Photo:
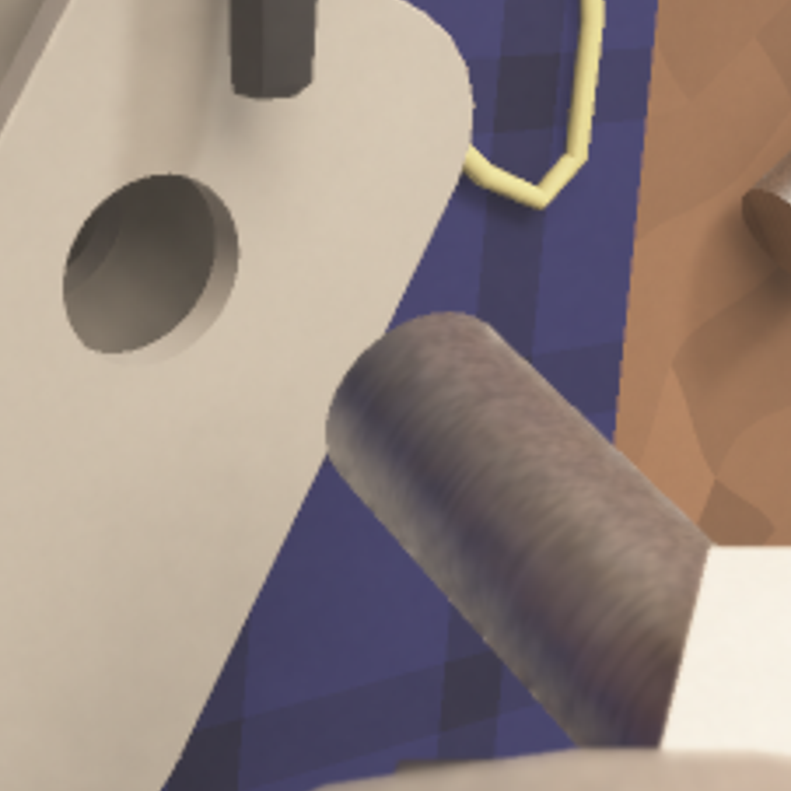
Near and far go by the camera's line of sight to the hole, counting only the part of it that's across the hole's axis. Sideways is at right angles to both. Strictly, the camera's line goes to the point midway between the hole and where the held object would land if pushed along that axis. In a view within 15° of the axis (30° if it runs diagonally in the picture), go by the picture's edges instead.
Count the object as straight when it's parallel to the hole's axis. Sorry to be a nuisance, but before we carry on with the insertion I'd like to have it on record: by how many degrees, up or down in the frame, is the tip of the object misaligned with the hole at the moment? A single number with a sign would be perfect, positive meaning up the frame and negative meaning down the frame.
+13°
